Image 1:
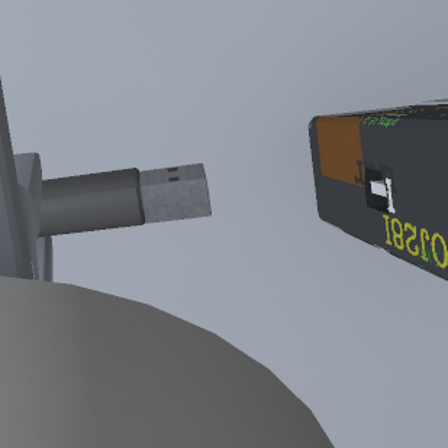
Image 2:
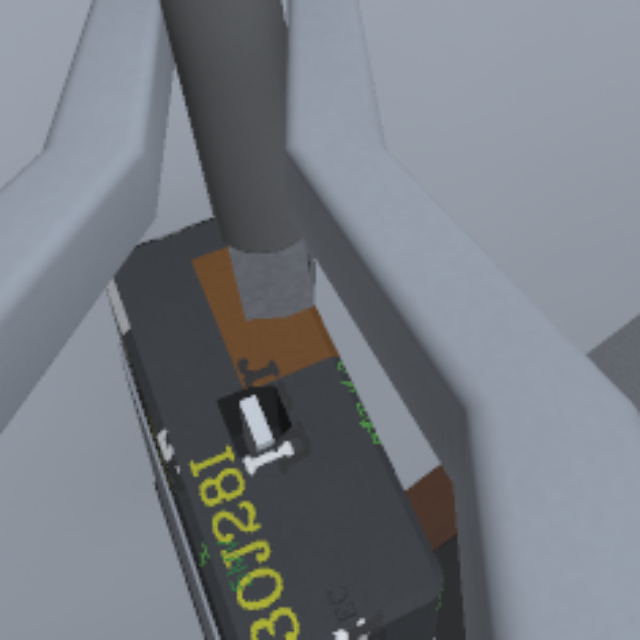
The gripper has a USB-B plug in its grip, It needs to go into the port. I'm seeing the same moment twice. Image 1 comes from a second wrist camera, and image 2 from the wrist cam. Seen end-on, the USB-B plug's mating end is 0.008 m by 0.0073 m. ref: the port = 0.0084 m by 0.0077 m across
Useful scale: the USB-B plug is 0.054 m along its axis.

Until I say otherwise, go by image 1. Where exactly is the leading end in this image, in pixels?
(207, 187)

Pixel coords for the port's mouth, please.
(375, 189)

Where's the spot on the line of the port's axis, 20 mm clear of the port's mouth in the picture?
(266, 201)

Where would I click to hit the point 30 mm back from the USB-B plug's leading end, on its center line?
(49, 207)

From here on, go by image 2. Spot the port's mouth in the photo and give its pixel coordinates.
(255, 417)

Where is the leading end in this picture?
(281, 287)

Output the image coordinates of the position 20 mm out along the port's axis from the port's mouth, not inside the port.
(245, 337)

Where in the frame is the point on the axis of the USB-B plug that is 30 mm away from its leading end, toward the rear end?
(239, 82)

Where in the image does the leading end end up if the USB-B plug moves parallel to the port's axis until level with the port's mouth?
(291, 419)

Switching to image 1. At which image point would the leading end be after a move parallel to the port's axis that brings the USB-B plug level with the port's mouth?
(378, 169)

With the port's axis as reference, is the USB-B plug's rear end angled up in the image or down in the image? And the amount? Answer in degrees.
Down, 1.1°

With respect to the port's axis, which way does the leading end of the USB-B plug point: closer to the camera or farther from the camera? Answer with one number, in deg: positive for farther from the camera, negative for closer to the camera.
-8.0

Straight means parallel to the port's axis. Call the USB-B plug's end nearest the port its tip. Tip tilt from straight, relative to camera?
8.0° toward the camera.

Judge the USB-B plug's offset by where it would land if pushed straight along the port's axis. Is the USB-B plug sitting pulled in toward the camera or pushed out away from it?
Pulled in toward the camera, 2.7 mm.

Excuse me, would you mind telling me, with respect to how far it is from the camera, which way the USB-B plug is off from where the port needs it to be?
Too near the camera

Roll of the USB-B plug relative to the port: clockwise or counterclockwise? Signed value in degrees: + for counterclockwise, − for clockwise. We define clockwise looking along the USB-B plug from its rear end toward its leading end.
-23.0

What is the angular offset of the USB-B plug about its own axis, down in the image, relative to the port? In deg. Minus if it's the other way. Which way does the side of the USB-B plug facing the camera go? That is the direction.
+23.0

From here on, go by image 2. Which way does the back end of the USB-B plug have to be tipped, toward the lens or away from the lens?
Toward the lens
